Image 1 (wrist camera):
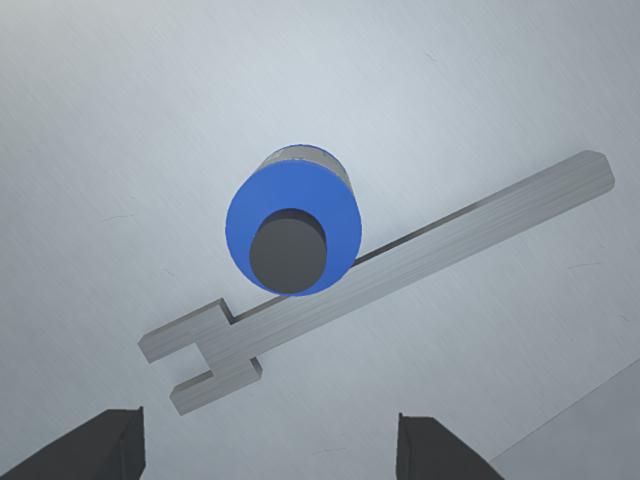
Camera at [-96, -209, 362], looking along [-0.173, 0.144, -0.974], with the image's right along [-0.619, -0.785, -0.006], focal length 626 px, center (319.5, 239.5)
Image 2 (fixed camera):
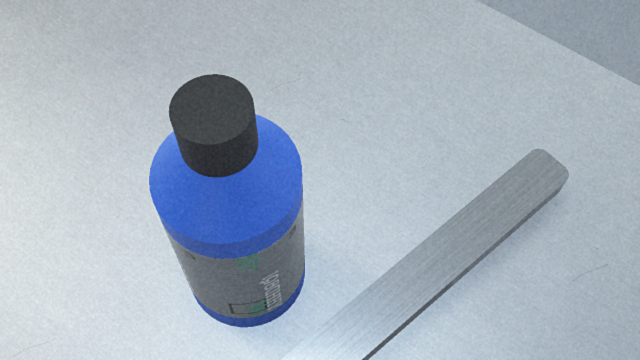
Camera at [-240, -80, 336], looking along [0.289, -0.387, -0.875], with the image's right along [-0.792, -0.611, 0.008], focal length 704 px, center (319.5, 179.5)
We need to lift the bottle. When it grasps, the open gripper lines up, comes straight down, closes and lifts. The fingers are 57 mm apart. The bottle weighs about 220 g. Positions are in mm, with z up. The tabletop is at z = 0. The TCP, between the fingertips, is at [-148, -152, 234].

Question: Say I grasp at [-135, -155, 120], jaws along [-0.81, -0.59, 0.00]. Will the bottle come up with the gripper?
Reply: Yes
